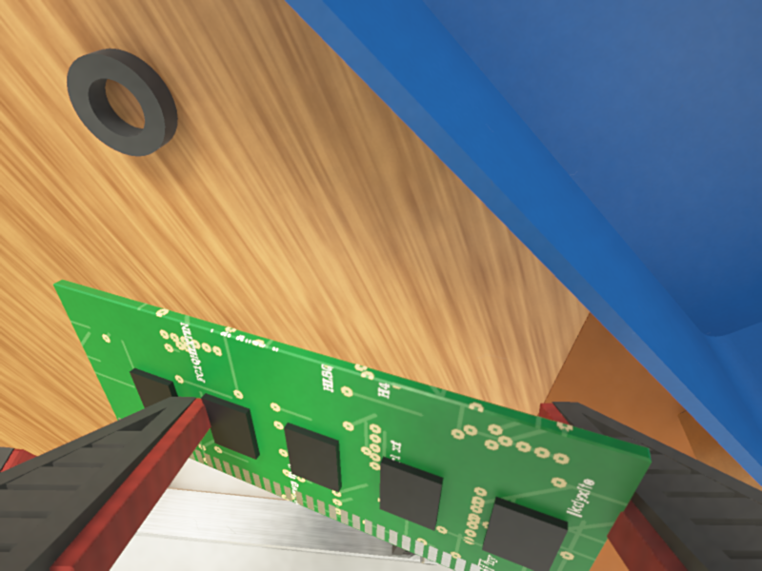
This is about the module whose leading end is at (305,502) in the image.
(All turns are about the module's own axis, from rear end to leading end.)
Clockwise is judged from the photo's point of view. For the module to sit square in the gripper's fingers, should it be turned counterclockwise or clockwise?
counterclockwise
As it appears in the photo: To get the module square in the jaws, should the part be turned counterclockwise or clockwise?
counterclockwise
